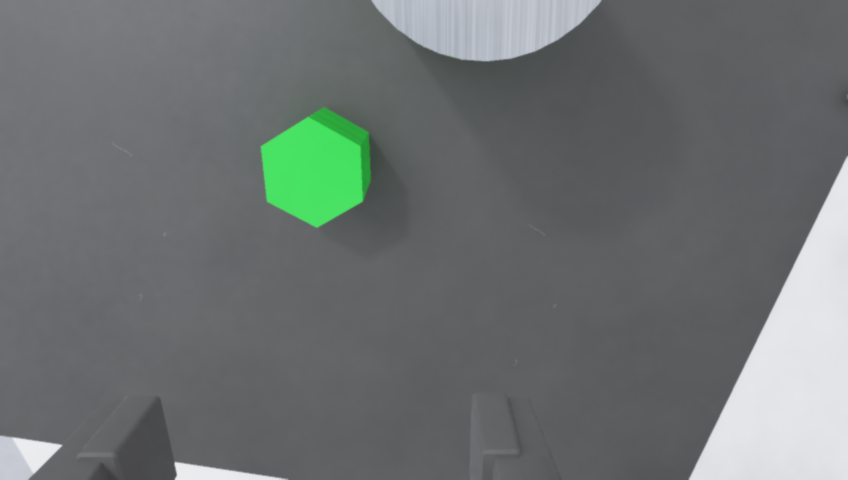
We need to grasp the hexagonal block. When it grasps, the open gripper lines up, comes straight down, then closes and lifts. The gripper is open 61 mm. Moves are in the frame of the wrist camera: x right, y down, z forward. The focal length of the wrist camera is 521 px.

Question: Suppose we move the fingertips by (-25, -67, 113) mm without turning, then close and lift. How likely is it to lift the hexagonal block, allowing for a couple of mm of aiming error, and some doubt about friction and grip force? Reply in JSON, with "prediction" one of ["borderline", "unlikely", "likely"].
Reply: {"prediction": "unlikely"}

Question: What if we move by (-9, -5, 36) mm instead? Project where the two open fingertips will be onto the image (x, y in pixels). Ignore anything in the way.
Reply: (203, 367) and (426, 365)

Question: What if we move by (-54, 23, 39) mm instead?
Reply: (43, 465) and (263, 463)

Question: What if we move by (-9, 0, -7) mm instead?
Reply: (103, 451) and (426, 448)

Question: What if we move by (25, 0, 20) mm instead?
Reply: (311, 404) and (564, 402)

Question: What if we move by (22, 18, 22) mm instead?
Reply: (302, 478) and (551, 476)
